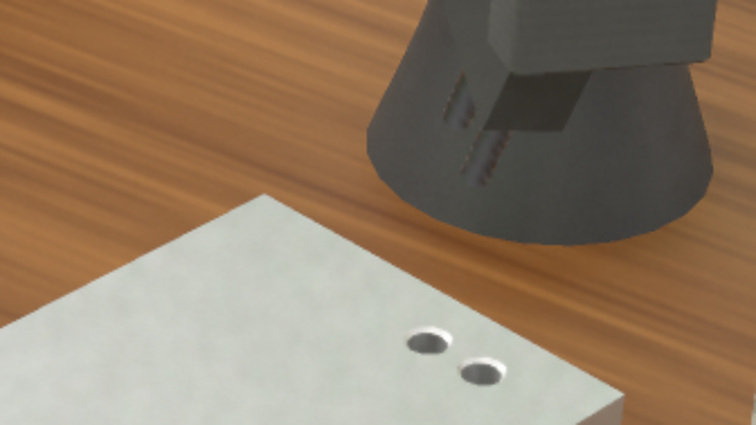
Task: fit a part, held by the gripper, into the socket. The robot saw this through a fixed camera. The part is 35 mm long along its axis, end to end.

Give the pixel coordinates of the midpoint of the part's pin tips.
[465, 147]

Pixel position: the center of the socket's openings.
[454, 355]

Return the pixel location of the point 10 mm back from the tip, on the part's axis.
[494, 85]

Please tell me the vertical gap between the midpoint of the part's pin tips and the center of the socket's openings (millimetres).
27.7 mm

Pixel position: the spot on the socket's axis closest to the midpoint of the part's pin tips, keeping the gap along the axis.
[474, 142]

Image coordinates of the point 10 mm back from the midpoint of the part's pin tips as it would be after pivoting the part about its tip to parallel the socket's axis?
[472, 66]

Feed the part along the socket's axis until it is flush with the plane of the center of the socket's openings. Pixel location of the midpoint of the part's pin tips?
[446, 360]

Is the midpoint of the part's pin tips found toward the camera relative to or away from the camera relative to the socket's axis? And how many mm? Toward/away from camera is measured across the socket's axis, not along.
toward, 1.2 mm

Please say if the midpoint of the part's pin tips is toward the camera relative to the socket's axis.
yes

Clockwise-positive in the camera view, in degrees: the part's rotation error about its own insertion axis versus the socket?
31°

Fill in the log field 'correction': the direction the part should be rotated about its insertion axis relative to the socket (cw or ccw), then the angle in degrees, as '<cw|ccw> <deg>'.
ccw 31

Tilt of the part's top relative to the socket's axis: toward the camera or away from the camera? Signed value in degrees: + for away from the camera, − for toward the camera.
-15

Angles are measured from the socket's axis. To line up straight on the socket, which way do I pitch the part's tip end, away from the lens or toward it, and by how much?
Toward the lens, 15°

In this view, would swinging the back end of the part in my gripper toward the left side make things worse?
No

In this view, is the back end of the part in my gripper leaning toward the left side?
No
